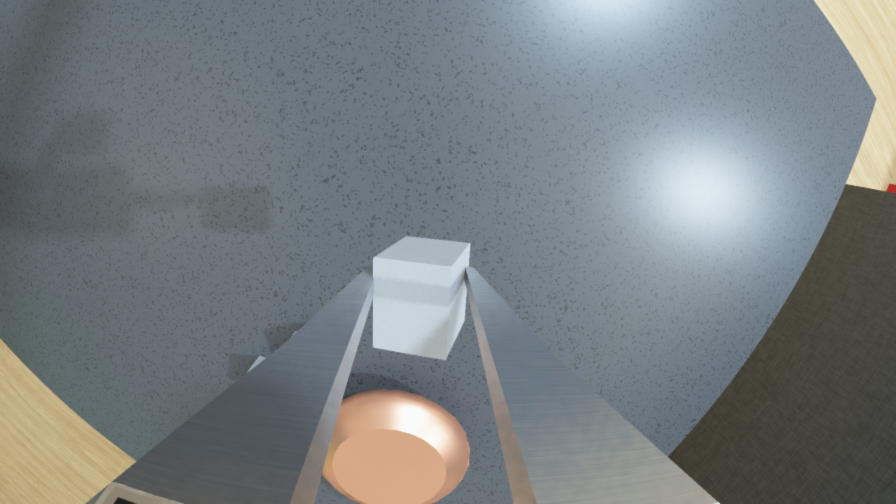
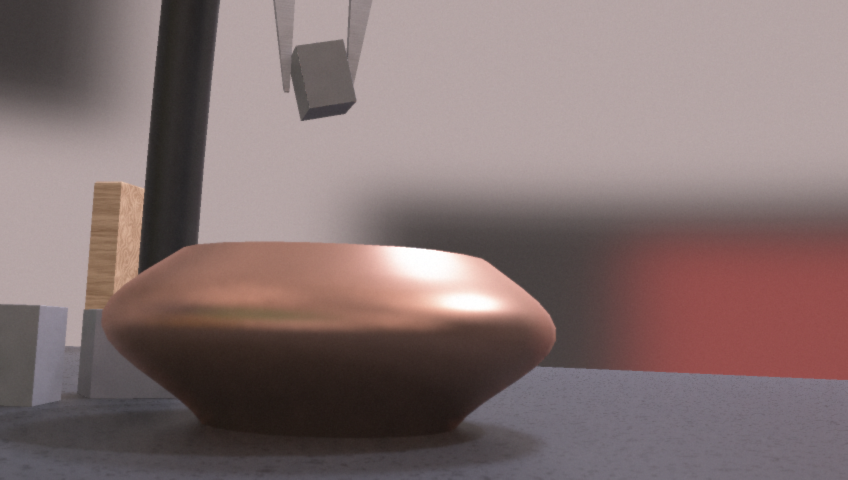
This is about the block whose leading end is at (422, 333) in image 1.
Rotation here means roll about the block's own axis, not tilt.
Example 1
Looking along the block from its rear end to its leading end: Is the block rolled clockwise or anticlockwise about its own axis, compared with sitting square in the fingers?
Clockwise

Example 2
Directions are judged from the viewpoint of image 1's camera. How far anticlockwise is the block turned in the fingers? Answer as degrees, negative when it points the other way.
-15.2

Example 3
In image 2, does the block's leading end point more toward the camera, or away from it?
Toward
